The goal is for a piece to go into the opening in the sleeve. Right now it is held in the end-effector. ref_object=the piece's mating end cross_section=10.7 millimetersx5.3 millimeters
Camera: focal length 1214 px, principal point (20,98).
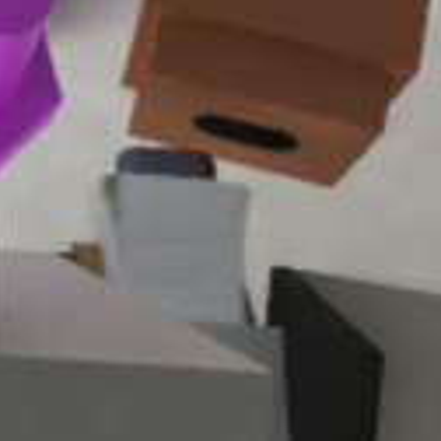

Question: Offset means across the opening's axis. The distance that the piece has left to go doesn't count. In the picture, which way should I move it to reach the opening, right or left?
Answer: right
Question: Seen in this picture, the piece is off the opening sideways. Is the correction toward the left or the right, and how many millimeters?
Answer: Toward the right, 7.7 mm
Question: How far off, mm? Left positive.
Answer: 7.7 mm
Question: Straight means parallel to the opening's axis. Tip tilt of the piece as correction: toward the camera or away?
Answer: As correction, the tip should be tilted 9° toward the camera.
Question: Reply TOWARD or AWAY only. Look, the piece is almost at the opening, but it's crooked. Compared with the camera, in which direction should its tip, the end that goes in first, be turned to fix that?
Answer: TOWARD
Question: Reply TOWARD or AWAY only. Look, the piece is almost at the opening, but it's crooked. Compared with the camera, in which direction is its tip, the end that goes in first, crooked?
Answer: AWAY
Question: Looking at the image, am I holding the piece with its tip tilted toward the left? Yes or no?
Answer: Yes
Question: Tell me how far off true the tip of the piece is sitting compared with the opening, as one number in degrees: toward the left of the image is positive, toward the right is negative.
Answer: 13°
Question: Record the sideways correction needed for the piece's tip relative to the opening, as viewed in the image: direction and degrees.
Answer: Right, 13°
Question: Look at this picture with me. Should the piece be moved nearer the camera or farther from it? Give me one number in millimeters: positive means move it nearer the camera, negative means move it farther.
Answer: -2.3 mm
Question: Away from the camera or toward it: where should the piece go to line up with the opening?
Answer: Away from it
